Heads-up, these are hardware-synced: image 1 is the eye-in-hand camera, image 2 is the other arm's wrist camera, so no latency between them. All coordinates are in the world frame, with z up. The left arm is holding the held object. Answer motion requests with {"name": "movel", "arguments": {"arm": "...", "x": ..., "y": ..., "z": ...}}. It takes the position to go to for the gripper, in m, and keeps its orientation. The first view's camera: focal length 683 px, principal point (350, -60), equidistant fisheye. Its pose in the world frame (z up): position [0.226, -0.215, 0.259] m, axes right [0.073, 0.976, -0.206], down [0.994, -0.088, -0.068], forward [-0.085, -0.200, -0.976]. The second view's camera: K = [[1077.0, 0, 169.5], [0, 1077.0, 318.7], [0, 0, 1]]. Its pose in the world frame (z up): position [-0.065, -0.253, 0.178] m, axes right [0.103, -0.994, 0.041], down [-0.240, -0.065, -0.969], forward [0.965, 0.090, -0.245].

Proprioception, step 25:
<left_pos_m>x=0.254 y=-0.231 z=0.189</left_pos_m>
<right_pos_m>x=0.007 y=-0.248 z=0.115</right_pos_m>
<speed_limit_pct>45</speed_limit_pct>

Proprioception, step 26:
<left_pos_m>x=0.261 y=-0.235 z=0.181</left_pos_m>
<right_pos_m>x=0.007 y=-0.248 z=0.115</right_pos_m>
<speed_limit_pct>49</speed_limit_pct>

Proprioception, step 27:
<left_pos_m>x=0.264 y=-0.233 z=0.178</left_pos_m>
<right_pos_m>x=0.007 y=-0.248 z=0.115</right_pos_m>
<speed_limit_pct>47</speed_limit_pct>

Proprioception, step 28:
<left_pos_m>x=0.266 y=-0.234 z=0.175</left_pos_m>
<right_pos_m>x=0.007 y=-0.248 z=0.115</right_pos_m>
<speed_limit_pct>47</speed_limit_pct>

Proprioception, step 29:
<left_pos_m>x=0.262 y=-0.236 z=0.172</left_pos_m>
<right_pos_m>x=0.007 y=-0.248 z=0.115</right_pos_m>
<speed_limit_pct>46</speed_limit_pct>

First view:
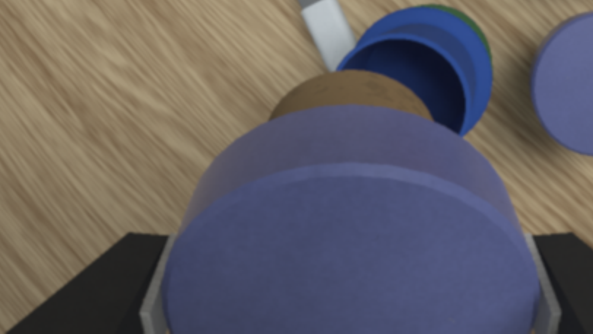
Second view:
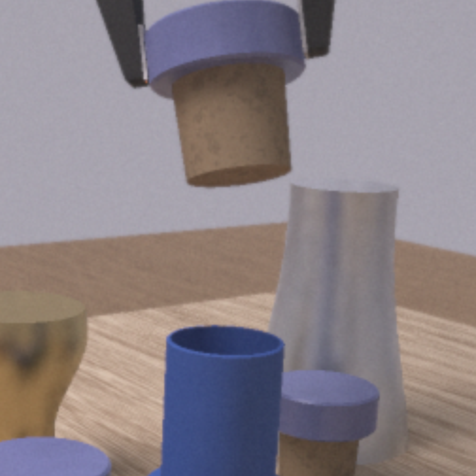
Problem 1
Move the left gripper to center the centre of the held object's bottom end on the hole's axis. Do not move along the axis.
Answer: {"name": "movel", "arguments": {"arm": "left", "x": 0.263, "y": -0.235, "z": 0.172}}
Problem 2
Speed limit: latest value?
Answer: 46%
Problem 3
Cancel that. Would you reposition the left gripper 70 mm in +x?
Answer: {"name": "movel", "arguments": {"arm": "left", "x": 0.332, "y": -0.236, "z": 0.172}}
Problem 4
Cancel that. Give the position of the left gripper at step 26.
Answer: x=0.261 y=-0.235 z=0.181
